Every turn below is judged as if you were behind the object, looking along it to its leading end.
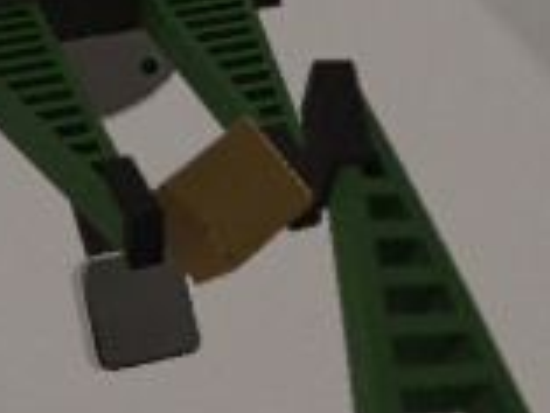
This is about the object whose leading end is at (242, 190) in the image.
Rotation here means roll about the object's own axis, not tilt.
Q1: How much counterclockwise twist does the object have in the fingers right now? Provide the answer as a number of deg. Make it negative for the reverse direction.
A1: -25
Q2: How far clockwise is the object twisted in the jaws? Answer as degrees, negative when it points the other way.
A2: 25
